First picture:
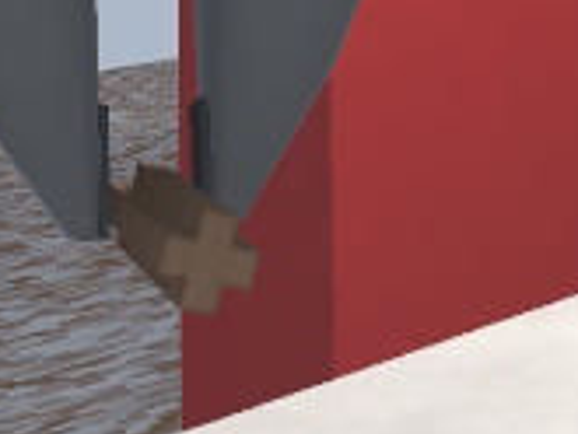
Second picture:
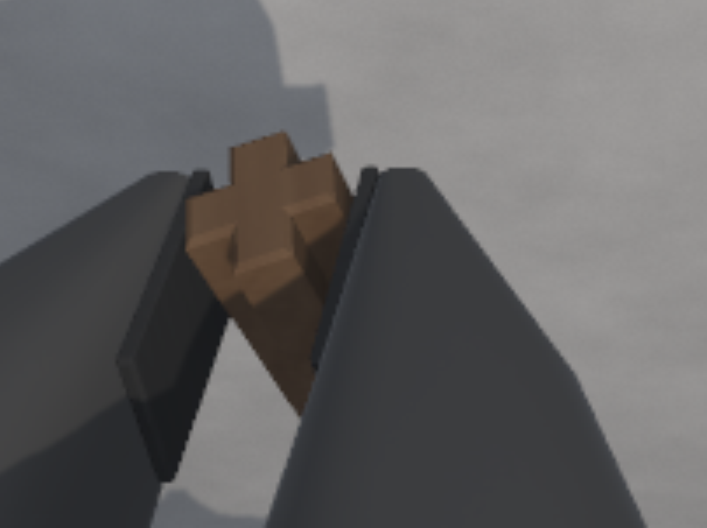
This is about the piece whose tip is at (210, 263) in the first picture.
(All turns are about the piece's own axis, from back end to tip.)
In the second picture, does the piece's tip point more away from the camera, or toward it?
Away
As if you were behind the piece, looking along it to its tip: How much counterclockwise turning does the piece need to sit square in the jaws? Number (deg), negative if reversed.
-16
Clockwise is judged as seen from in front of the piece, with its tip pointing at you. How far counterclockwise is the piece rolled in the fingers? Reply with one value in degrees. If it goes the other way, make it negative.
-16
